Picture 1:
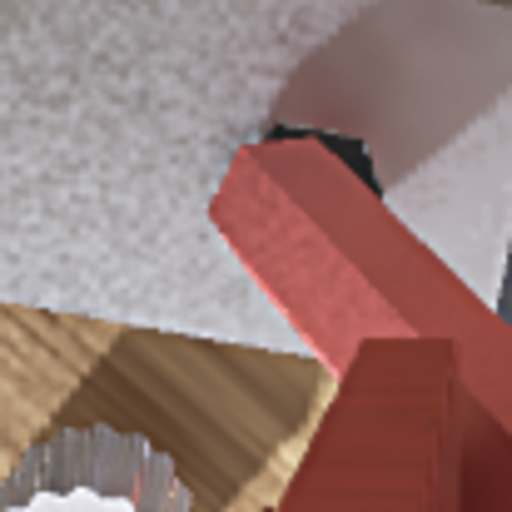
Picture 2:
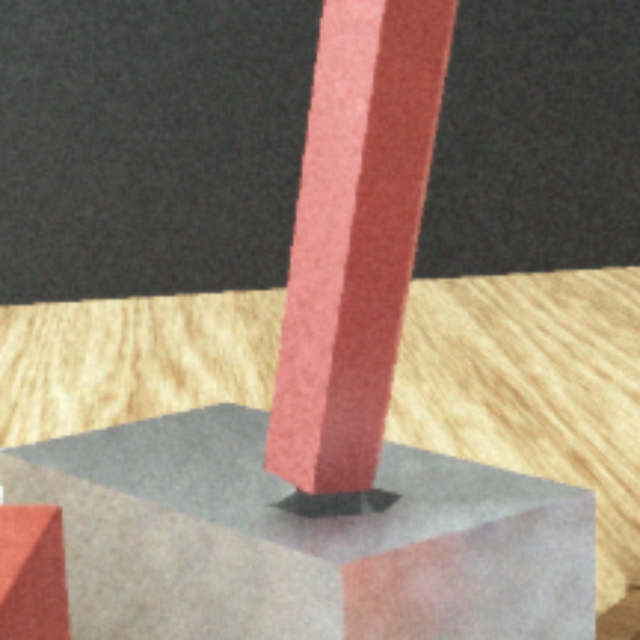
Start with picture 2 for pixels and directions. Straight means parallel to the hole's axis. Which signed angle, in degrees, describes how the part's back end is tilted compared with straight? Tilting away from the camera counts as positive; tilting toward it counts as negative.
-15°
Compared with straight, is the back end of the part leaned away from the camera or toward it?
Toward the camera
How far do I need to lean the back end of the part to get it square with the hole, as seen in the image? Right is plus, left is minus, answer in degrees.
-10°
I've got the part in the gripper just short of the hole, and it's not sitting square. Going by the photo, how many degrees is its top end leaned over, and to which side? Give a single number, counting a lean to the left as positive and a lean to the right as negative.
-10°
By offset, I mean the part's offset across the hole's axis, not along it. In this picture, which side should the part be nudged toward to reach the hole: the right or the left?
It should be nudged toward the right.
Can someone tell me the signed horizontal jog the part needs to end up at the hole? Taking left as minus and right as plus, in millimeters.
+1.2 mm
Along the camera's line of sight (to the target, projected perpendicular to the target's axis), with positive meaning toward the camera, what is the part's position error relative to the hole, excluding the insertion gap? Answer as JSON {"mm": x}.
{"mm": -1.7}
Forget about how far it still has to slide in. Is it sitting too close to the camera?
No
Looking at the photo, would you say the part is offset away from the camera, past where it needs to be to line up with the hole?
Yes
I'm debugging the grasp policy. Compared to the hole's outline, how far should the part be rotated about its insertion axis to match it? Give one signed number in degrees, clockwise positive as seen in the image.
13°
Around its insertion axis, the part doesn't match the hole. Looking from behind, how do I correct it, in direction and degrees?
Clockwise by 13°
